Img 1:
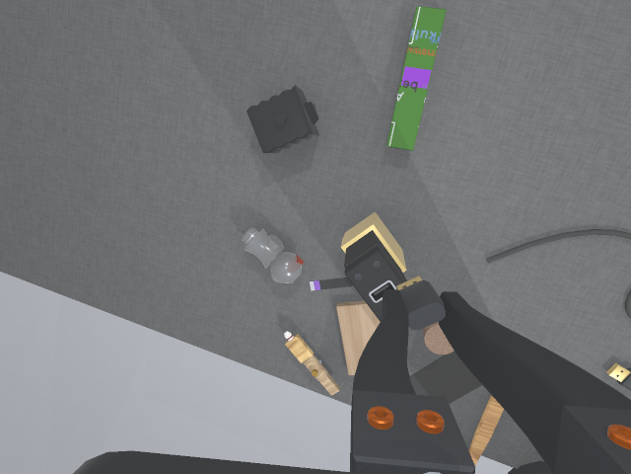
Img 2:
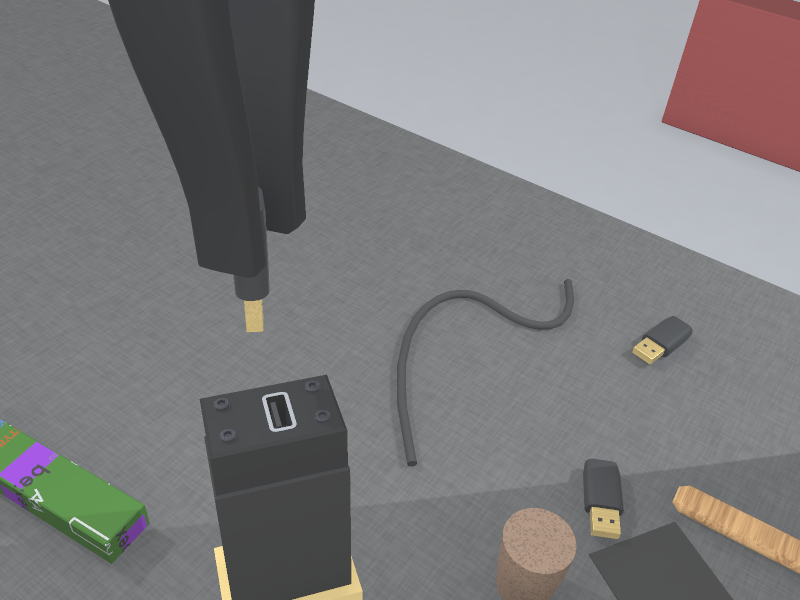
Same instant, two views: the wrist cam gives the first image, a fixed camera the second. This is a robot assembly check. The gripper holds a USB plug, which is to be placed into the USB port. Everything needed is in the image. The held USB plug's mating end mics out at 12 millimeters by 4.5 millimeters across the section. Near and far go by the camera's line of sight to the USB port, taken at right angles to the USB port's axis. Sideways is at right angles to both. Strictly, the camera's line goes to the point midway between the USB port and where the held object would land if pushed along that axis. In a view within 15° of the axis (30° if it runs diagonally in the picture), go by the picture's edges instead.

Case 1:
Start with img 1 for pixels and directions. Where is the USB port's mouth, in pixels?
x=382, y=291
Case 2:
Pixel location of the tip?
x=409, y=284
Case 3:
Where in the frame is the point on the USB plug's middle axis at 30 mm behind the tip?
x=421, y=309
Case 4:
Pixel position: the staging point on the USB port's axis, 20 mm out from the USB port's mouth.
x=385, y=304
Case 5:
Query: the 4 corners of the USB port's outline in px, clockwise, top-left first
x=370, y=294, x=389, y=281, x=394, y=289, x=375, y=301
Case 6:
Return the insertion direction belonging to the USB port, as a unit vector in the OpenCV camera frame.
[0.11, -0.17, 0.98]
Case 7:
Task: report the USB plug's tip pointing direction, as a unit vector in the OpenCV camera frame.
[0.10, -0.19, 0.98]
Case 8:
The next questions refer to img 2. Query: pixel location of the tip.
x=255, y=318
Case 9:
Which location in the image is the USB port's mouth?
x=279, y=411
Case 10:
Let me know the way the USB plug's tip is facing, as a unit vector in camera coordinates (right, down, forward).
[-0.05, 0.80, 0.60]
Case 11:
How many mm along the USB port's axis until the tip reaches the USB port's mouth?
21 mm
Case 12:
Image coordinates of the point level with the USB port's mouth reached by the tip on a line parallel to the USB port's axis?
x=260, y=376
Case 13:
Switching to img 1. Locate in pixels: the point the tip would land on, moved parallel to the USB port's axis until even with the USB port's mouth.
x=403, y=272
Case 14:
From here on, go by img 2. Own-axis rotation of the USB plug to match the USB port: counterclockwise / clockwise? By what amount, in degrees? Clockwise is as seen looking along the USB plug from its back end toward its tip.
Counterclockwise, 9.3°
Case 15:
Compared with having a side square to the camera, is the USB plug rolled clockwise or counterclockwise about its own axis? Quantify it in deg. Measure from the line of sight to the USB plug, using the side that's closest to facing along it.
Clockwise, 2.2°
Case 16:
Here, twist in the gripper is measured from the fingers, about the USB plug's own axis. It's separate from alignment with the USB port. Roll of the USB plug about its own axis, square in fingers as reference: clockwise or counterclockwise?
Counterclockwise
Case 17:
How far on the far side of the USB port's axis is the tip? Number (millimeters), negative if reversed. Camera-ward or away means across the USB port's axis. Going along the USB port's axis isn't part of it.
+15
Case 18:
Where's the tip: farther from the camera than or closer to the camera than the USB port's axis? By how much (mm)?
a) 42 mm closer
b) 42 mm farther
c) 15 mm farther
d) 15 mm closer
c
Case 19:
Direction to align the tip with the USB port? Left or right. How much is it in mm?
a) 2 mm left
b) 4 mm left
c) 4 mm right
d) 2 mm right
c
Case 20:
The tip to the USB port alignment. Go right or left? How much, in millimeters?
Right, 4 mm
